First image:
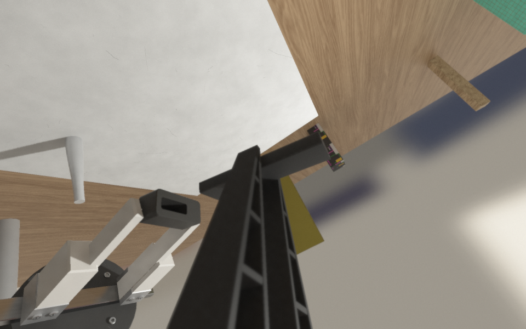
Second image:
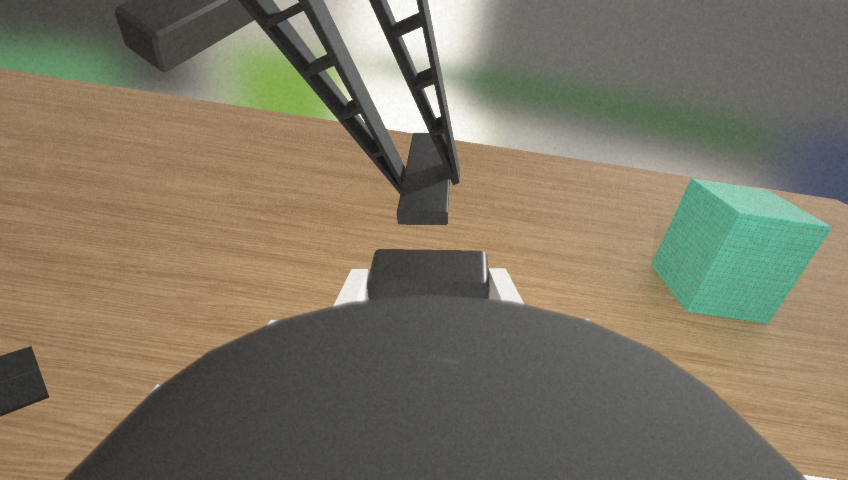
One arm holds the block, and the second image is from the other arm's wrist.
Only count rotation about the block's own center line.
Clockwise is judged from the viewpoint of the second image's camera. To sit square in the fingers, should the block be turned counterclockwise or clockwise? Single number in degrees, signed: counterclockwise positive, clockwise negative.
21
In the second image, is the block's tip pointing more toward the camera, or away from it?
toward
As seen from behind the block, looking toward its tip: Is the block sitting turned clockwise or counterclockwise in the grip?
counterclockwise
